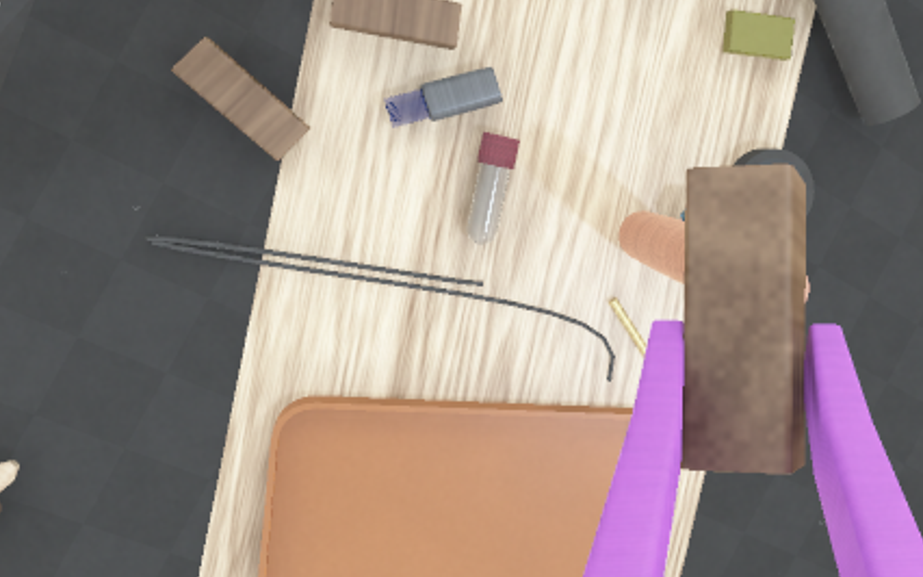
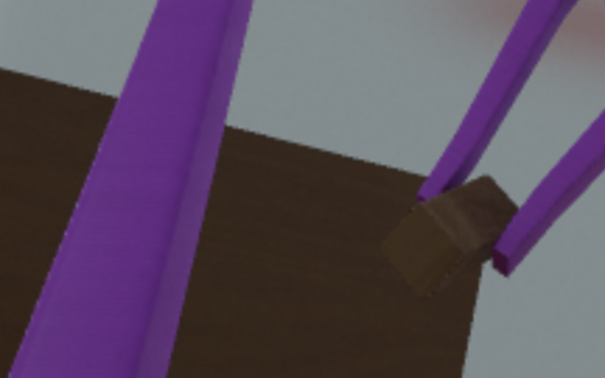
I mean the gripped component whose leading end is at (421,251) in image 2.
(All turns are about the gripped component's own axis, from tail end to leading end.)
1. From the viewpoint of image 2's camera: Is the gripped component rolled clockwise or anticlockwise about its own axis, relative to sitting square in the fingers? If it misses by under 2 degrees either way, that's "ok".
clockwise
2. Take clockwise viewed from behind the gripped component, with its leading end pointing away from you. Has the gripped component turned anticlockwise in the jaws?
yes
